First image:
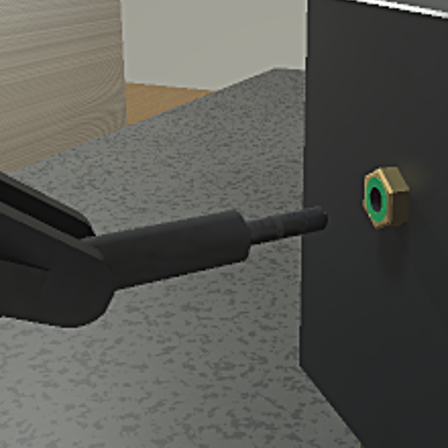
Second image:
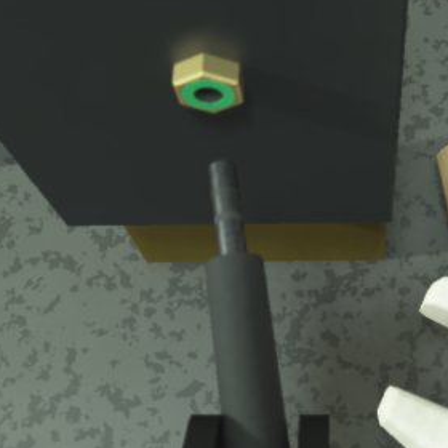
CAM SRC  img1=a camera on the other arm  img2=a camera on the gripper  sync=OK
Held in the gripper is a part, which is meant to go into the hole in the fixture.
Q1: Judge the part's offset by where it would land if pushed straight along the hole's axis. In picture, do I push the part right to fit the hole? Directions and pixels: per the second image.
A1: No
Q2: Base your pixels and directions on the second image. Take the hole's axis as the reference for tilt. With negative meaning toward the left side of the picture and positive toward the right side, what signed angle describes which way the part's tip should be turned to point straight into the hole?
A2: +9°
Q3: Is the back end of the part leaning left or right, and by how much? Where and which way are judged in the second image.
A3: Right, 9°
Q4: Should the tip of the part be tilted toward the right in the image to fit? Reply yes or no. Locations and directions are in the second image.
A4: yes
